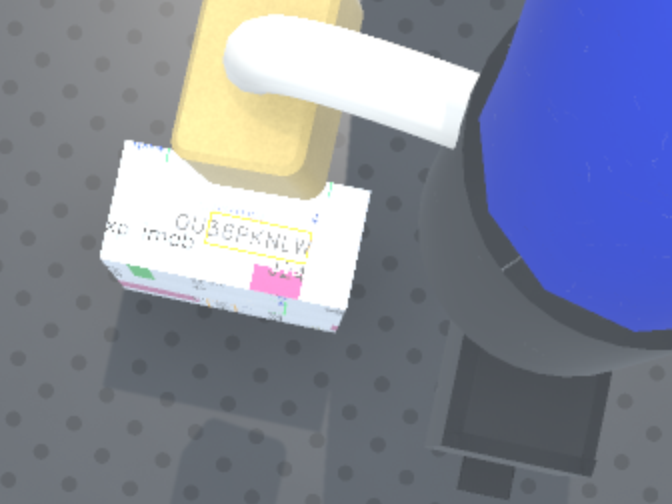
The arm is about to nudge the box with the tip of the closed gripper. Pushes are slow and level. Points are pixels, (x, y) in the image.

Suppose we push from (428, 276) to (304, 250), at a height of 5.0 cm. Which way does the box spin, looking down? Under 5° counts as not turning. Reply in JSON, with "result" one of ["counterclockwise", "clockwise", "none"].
{"result": "none"}

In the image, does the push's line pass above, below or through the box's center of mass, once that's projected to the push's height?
Through it

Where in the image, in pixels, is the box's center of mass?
(238, 243)
